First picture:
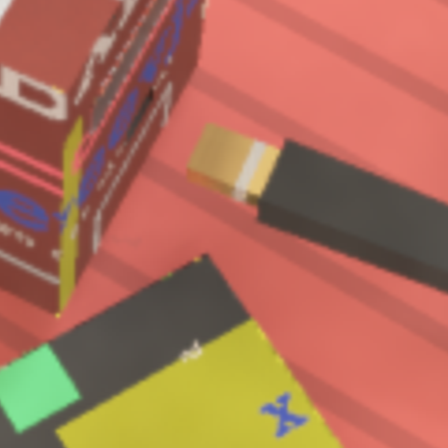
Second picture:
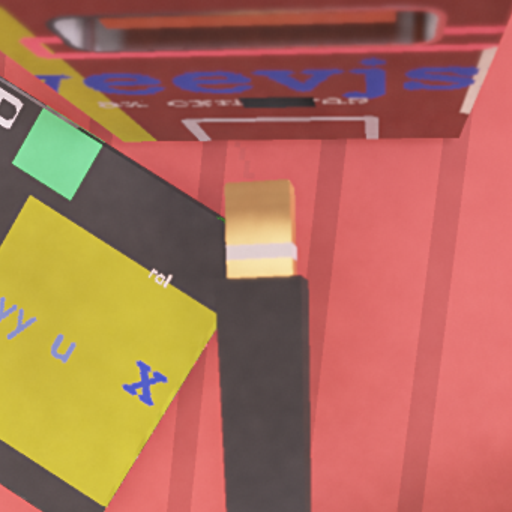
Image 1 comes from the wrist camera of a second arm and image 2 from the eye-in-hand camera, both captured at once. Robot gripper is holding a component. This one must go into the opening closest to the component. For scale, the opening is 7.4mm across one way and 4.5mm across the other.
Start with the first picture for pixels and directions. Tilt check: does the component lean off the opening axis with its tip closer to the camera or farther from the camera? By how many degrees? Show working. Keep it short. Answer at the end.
If it were straight, the component would be seen about 82° from end-on
It's seen about 81° from end-on
Its rear end leans 82 - 81 = 1° closer to the camera, so its tip points farther from the camera
=> 1 degree farther
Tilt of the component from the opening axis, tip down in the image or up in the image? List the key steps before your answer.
Tip at (196, 150)
20 mm back along its center line: (356, 213)
If it were straight, that would be at (353, 222)
The difference has a component of 9.7 px up in the image
At about 8.64 px/mm, that's 9.7 / 8.64 = 1.1 mm
Its rear end leans asin(1.1 / 20) = 3° that way, so its tip points down in the image
=> Down
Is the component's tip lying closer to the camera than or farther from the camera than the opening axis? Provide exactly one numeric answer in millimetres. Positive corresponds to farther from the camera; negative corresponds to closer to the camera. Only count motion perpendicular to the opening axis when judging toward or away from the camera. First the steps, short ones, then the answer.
The first picture: tip at (196, 150), opening at (139, 115)
The second picture: tip at (259, 184), opening at (277, 102)
Let g be the gap along the axis, d the offset away from the first picture's camera, and s the offset downward in the first picture
s ≈ 0.9 mm
In the first picture it looks 7.8 mm out along the axis: 0.99 g + 0.17 d = 7.8
In the second picture it looks -1.7 mm across the axis (right is positive): 0.53 d - 0.85 s = -1.7
Solving: g = 8.2 mm, d = -1.8 mm
=> -1.8
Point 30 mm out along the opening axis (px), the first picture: (371, 222)
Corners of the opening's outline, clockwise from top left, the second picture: (238, 97), (313, 96), (316, 107), (244, 108)
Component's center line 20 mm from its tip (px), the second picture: (266, 385)
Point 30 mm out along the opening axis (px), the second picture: (275, 402)
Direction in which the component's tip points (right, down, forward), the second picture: [-0.03, -1.00, -0.05]
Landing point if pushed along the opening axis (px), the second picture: (260, 100)
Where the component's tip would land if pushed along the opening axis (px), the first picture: (134, 122)
